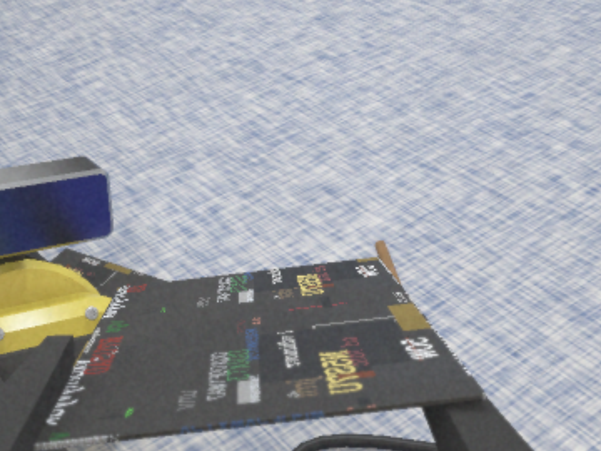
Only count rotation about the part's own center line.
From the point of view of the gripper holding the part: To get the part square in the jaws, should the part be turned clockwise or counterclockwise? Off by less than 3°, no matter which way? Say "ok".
Clockwise

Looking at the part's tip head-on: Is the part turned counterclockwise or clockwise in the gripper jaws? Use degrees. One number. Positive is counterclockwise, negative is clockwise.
-7
